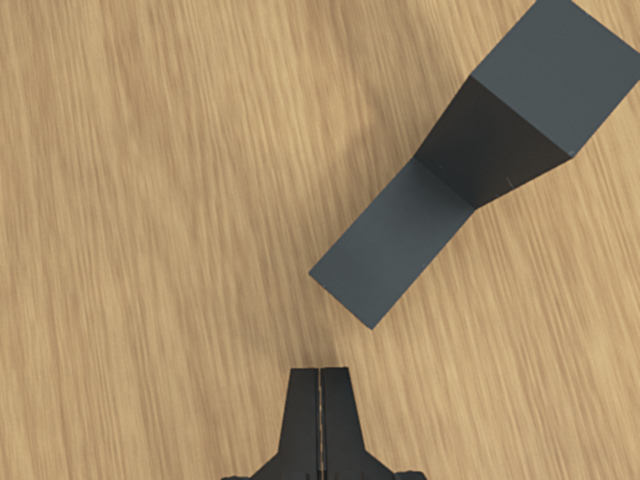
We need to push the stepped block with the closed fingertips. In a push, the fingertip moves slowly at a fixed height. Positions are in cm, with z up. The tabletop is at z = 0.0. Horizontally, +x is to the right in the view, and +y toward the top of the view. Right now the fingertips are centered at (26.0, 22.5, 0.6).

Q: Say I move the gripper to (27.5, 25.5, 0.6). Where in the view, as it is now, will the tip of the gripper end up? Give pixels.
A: (362, 289)

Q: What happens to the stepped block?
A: It slides along with almost no turn.
